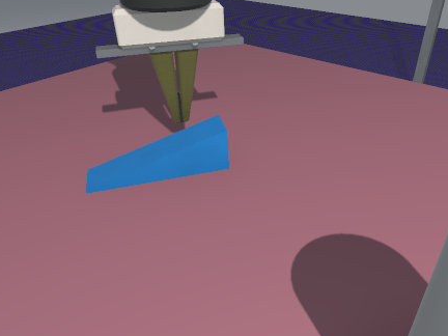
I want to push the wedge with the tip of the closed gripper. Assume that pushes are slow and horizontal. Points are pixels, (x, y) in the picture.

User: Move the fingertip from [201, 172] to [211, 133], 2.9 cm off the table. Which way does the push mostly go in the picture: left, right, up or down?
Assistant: up

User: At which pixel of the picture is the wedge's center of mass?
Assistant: [176, 155]

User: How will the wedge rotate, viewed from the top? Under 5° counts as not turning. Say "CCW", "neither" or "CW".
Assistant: CCW
